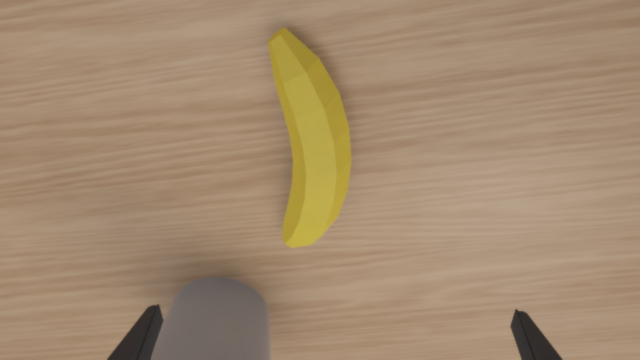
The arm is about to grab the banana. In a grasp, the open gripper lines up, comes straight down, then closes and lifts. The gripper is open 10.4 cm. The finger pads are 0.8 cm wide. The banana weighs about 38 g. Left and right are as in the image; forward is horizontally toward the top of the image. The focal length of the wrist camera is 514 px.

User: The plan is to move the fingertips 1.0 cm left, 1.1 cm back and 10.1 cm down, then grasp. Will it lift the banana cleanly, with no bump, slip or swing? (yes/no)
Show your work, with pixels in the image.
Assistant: Open fingertips: (205, 159) and (426, 161)
Their height above the table: 0.6 cm
Way in: clear.
The fingers overlap it by 1.7 cm from their tips.
Width at the pads: 2.6 cm
Once gripped, the pads press on it head-on.
Weight: about 38 g
Center of mass: (313, 159), 0.5 cm horizontally from the middle of where it's gripped
The pads can hold that.
Answer: yes

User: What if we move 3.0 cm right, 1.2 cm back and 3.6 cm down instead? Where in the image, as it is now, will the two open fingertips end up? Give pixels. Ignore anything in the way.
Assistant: (276, 259) and (562, 262)

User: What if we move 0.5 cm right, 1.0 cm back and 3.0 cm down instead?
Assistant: (203, 265) and (496, 269)
